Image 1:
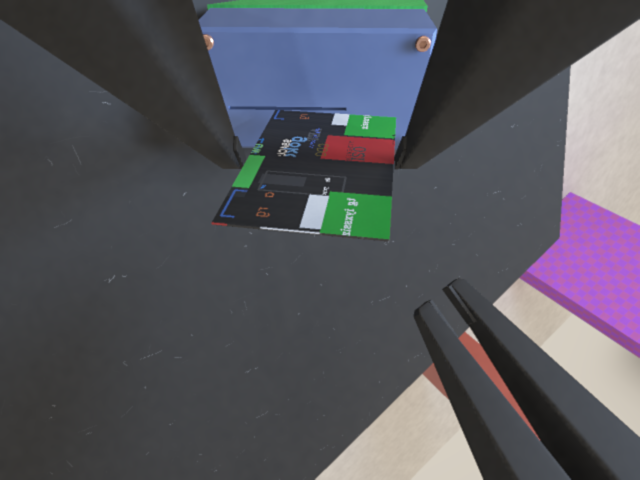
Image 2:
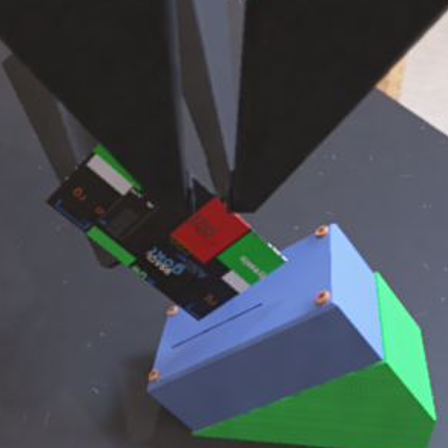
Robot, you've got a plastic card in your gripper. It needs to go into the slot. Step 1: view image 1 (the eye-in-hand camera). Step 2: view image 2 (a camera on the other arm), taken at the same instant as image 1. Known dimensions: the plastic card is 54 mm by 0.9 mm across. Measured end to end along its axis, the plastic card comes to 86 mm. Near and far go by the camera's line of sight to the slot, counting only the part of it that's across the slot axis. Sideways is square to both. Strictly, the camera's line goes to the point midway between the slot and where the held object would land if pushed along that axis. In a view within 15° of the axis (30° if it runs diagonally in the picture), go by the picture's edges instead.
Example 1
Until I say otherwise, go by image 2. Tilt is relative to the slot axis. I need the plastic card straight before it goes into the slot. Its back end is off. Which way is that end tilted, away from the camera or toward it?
Away from the camera.
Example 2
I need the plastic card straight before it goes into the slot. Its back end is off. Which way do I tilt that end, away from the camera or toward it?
Toward the camera.
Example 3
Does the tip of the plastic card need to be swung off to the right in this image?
No.
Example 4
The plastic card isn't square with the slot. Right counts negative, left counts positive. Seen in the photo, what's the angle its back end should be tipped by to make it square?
-6°
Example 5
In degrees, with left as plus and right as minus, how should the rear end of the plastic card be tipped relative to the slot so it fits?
-6°
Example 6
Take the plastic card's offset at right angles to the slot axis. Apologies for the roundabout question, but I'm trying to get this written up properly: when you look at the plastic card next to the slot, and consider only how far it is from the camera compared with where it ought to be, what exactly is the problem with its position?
It's too close to the camera
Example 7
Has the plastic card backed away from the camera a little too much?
No
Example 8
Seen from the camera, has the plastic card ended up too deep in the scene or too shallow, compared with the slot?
Too shallow
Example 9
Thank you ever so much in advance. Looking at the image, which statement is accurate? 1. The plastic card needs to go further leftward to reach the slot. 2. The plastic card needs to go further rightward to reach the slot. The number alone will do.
1
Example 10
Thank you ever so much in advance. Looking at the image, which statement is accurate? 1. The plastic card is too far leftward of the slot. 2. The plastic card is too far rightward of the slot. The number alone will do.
2
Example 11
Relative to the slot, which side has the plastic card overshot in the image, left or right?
Right
